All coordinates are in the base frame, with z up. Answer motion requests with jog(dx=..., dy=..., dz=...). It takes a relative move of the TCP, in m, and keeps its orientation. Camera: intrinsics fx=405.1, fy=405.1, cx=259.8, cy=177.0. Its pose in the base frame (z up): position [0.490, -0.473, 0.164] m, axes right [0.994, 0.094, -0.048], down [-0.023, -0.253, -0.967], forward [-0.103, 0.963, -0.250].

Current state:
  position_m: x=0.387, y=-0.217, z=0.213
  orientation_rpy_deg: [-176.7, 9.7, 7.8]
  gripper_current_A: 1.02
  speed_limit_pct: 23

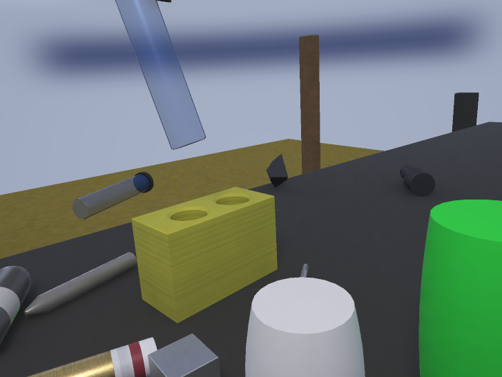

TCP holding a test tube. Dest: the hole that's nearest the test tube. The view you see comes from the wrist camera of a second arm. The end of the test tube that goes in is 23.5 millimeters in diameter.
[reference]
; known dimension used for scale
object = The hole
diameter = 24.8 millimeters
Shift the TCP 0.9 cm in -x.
jog(dx=-0.009, dy=0.000, dz=0.000)
